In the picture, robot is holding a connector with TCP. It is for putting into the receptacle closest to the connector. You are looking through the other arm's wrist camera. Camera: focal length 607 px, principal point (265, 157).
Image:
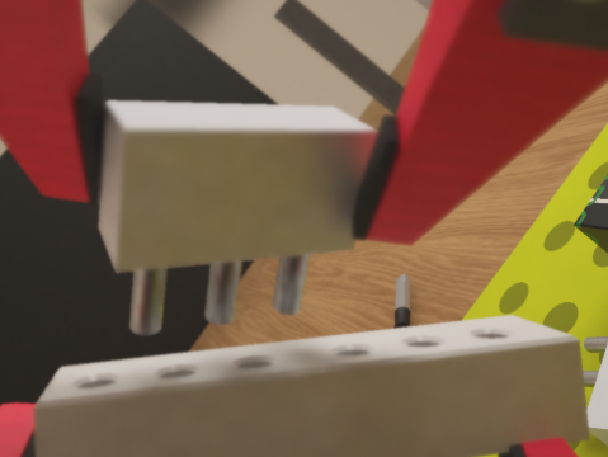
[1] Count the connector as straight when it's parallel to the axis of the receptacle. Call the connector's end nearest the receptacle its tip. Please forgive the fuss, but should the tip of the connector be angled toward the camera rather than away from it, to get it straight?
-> Yes

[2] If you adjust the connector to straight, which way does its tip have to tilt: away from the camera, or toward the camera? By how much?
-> Toward the camera, 23 degrees

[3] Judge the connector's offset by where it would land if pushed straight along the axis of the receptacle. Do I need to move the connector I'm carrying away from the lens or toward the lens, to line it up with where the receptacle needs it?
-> I need to move it toward the lens.

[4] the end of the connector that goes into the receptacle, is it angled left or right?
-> left

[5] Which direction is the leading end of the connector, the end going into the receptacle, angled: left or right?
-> left

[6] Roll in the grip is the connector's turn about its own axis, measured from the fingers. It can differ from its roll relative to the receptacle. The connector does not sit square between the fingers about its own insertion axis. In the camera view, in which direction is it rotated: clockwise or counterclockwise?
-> Counterclockwise

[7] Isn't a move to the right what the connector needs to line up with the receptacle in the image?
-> No

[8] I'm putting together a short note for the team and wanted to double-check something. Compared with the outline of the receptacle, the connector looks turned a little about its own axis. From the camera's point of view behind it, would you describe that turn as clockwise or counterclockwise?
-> Counterclockwise

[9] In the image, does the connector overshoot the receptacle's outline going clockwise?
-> No.

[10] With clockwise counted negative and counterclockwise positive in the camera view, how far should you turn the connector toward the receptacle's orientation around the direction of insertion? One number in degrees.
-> -16°
